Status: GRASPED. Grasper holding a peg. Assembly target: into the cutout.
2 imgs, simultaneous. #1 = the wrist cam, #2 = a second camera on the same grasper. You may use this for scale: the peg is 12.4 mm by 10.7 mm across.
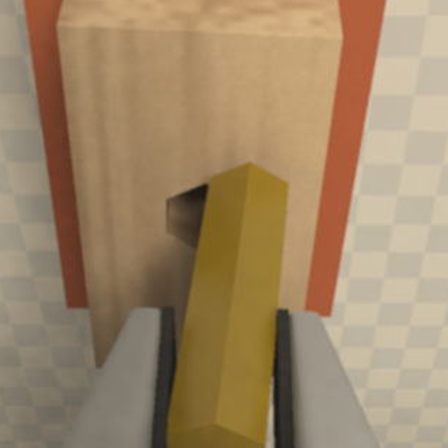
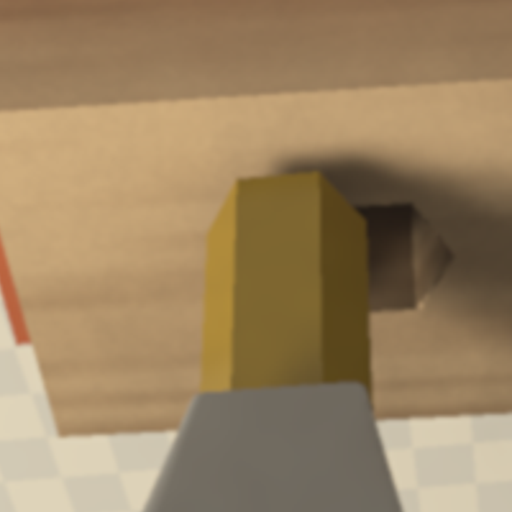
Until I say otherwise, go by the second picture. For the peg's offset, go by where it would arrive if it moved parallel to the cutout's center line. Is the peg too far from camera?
No
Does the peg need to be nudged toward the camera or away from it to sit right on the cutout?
Away from it
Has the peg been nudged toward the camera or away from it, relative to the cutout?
Toward it
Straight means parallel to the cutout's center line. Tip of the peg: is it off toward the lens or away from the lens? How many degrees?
Toward the lens, 4.8°
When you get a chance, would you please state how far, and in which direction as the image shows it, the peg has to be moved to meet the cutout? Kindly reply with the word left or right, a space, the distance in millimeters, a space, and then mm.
right 6.9 mm
